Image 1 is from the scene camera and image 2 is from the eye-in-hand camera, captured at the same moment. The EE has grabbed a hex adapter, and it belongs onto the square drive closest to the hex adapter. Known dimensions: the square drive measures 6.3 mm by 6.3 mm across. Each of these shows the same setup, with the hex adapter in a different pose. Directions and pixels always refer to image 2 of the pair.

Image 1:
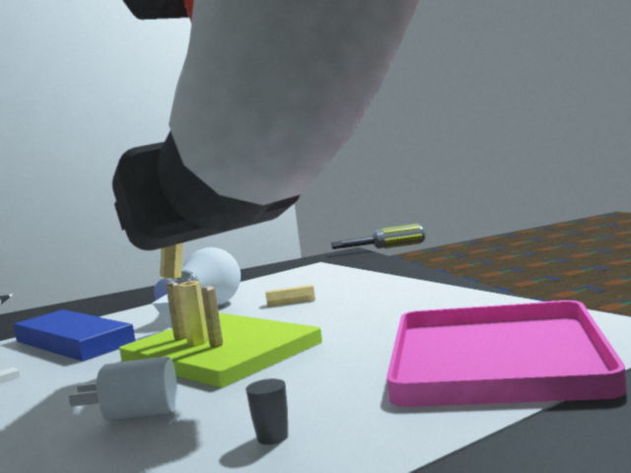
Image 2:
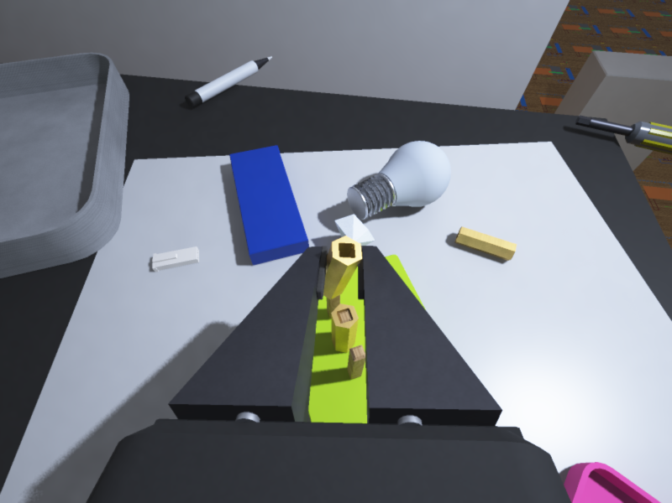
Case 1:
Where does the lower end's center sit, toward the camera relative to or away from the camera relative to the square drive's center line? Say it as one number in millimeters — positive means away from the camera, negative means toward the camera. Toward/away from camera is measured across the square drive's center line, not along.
-4.0

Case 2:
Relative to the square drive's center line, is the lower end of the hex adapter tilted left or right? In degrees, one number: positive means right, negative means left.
-10.6

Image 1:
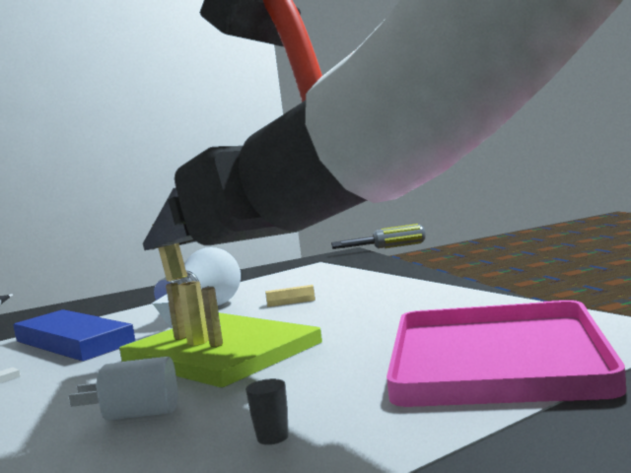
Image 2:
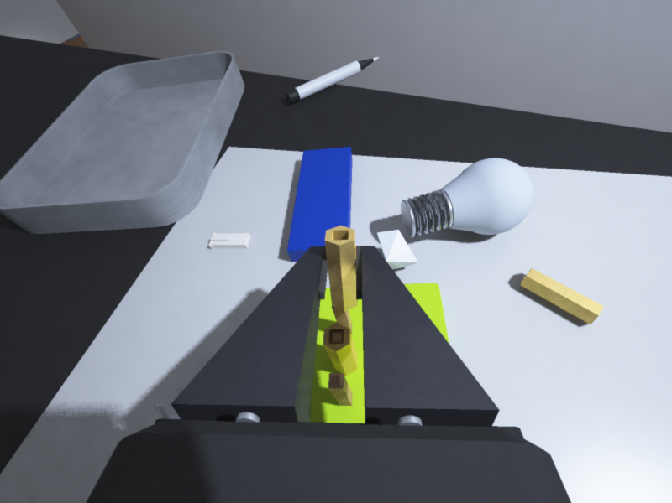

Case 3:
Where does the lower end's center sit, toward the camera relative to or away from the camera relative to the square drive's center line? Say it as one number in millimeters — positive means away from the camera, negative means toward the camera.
-2.4

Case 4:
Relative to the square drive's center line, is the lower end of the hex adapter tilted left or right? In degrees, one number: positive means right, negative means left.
-7.8

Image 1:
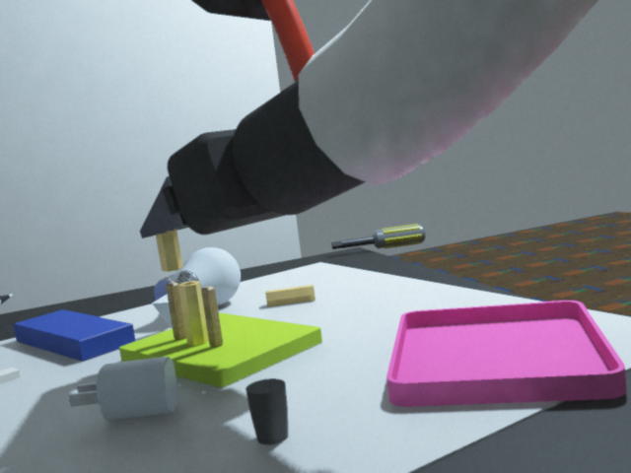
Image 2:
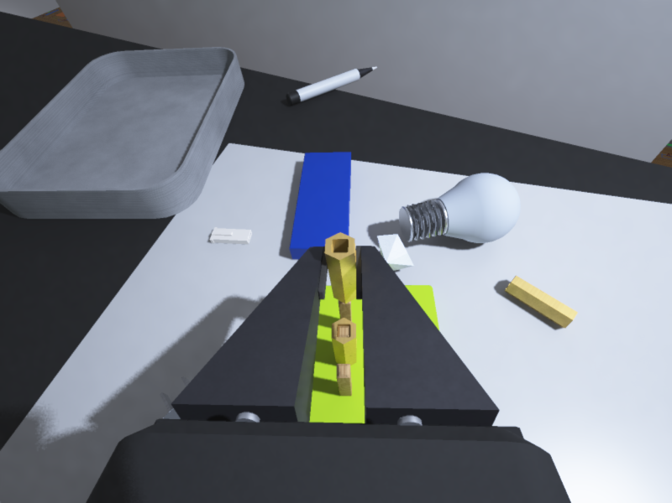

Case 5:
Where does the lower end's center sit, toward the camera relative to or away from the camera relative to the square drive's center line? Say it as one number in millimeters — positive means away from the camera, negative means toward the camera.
-1.6

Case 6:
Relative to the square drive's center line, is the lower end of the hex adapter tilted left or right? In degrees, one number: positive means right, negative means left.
1.5
